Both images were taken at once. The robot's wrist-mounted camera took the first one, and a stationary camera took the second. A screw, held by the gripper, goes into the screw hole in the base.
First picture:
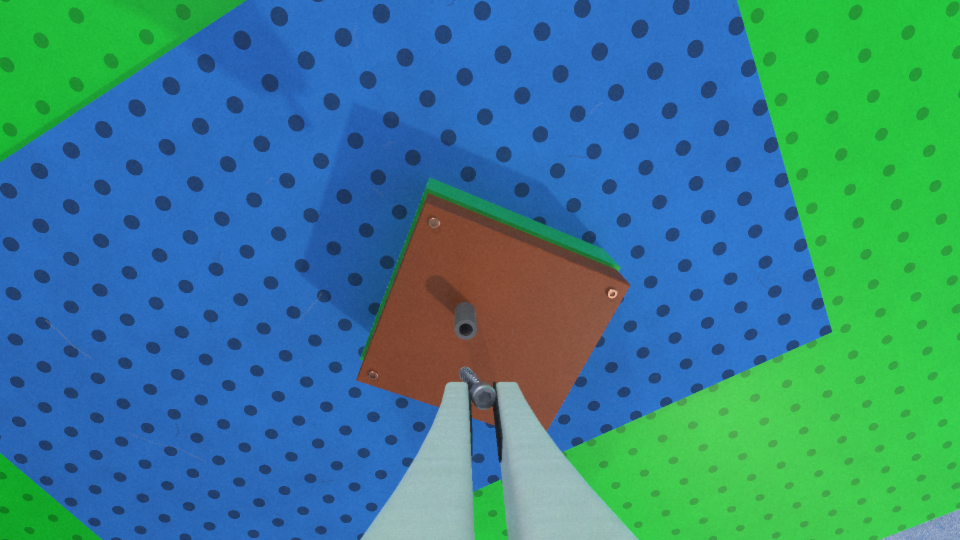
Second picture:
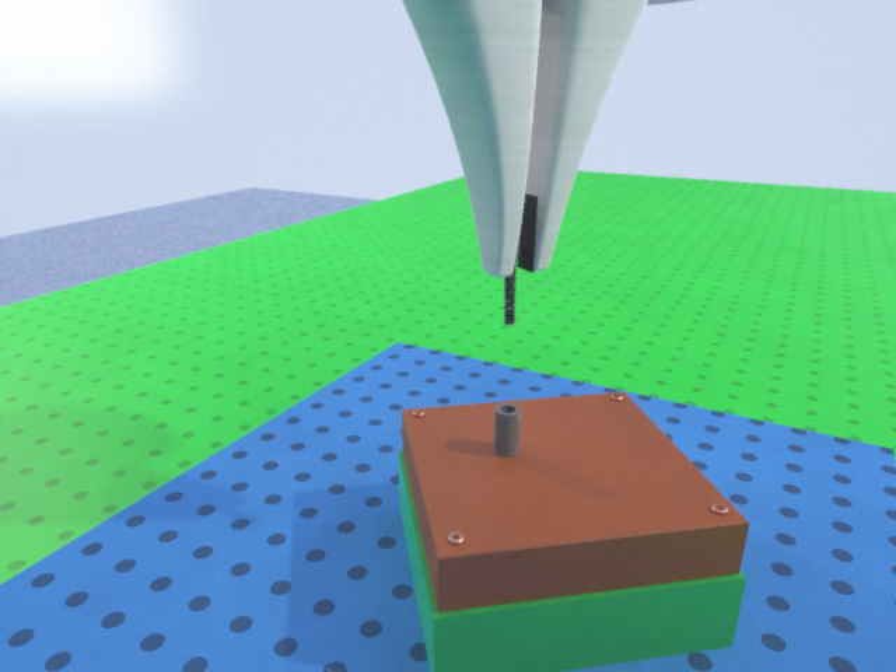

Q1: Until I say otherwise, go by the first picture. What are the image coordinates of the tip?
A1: (465, 372)

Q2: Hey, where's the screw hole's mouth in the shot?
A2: (465, 329)

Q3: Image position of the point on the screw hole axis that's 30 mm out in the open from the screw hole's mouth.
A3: (467, 378)

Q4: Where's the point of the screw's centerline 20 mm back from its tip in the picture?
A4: (481, 393)

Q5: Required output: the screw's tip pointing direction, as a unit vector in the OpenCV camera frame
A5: [-0.24, -0.06, 0.97]

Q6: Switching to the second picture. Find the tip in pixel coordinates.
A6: (509, 325)

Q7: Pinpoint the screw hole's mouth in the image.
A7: (507, 409)

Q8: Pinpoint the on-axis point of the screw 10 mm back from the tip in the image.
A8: (509, 290)

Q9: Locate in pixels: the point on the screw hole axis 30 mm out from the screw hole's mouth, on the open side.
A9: (511, 315)

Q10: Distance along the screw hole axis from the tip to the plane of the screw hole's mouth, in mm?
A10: 27.3 mm

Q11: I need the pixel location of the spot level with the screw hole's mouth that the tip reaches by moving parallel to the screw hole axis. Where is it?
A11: (506, 409)

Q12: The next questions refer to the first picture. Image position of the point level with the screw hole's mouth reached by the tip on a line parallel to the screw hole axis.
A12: (463, 329)

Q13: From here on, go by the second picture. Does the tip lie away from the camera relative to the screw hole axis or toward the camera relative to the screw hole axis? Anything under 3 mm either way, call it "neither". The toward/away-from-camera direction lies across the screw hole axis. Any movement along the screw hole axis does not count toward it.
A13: neither

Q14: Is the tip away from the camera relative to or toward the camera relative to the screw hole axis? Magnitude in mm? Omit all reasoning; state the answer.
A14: Toward, 0.4 mm

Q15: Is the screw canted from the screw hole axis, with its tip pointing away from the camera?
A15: No

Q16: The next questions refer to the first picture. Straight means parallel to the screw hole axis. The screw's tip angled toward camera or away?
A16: away

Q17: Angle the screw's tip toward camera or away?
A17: toward

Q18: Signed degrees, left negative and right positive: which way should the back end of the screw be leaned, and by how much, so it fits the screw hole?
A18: -11.8°

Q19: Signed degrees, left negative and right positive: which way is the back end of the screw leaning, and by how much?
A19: +11.8°
